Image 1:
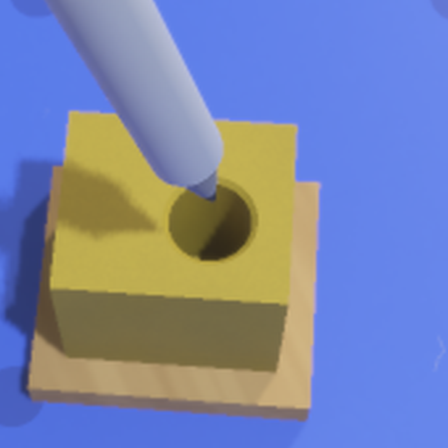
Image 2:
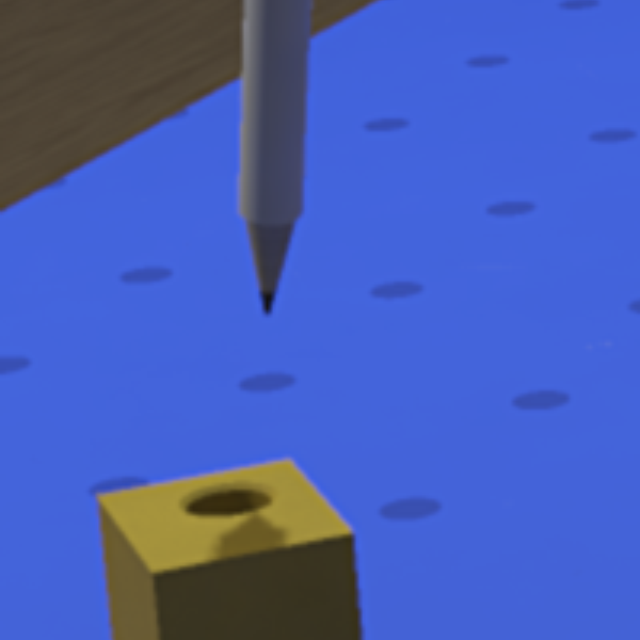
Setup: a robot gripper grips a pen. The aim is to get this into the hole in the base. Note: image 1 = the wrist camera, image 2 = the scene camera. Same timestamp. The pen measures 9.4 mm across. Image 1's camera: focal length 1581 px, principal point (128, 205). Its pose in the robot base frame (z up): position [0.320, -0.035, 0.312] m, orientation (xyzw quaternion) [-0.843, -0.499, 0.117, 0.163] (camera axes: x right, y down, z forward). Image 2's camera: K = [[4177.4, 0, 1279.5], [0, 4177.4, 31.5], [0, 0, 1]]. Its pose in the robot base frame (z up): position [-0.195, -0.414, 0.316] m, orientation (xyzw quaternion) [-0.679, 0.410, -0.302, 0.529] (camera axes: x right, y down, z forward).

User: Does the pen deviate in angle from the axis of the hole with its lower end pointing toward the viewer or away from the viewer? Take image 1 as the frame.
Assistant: away

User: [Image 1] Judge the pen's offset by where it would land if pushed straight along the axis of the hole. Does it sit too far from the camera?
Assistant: No.

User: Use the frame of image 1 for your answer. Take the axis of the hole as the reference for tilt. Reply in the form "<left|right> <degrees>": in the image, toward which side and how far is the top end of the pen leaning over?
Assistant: left 12
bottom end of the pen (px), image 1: (212, 198)
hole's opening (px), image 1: (210, 219)
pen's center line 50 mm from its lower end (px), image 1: (119, 34)
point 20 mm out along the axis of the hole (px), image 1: (211, 165)
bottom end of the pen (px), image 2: (267, 313)
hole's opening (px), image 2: (228, 499)
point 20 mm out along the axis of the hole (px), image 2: (216, 373)
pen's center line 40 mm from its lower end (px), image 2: (275, 71)
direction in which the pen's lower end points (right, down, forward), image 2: [-0.13, 0.91, 0.40]
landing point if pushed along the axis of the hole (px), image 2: (283, 487)
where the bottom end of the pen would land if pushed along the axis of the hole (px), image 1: (209, 272)

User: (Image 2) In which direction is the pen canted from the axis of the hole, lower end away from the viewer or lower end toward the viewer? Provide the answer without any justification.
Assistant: away

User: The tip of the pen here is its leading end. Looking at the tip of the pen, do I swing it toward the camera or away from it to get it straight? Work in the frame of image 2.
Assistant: Toward
